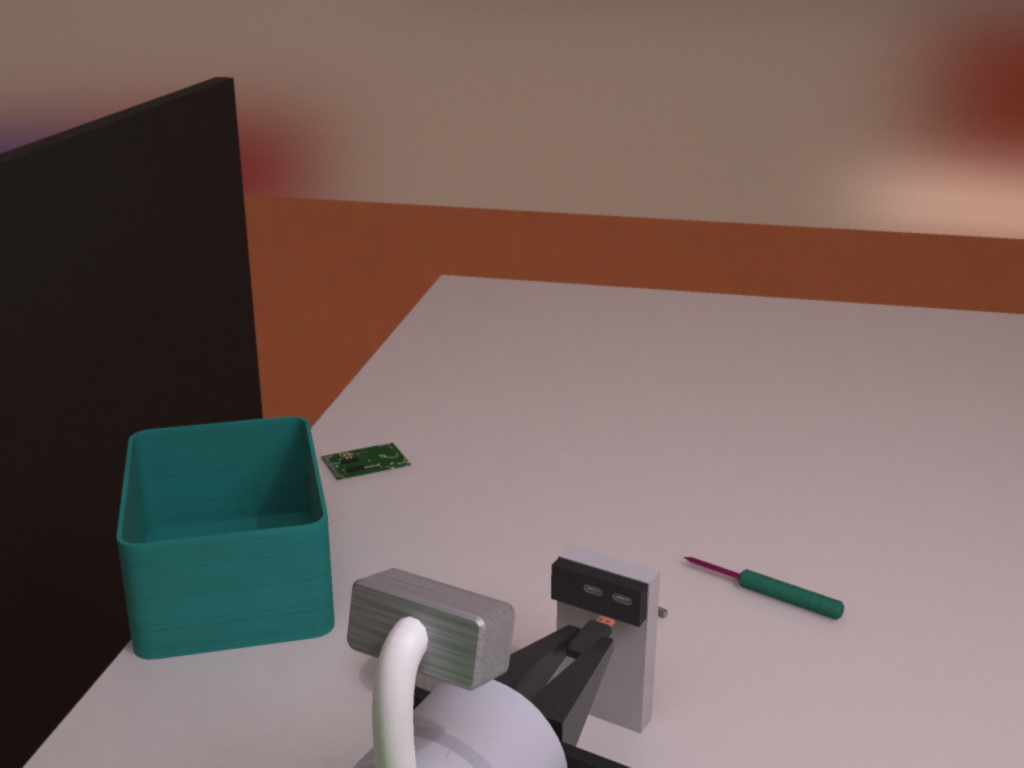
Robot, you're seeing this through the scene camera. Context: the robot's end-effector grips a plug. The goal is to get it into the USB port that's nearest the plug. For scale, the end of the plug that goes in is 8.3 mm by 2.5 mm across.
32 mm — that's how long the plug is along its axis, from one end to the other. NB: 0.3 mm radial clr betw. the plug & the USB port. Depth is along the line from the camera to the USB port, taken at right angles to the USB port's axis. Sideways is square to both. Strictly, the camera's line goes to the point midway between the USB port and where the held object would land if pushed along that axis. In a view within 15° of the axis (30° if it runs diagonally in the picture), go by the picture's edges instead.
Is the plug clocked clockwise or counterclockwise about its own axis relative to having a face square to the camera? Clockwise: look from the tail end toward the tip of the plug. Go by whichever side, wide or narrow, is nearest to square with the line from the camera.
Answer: counterclockwise

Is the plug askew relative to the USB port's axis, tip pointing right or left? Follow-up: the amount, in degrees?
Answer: 0°

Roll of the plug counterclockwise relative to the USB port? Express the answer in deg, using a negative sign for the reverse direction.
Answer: 0

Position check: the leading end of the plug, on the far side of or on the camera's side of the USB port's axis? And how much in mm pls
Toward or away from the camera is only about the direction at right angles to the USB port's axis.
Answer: far side, 2.4 mm

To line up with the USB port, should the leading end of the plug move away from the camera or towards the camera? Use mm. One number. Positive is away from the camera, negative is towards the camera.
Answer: -2.4

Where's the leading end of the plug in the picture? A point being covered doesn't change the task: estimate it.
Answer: (607, 619)

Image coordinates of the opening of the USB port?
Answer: (622, 599)

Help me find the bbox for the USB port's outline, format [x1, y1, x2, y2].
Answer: [613, 594, 630, 603]

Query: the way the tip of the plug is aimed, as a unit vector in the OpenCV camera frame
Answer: [0.50, -0.34, 0.80]

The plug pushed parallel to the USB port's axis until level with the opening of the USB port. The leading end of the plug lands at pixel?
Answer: (621, 603)

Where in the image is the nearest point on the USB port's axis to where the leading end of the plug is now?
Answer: (608, 615)

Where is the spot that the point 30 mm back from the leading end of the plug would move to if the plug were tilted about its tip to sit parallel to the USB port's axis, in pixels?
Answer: (578, 652)
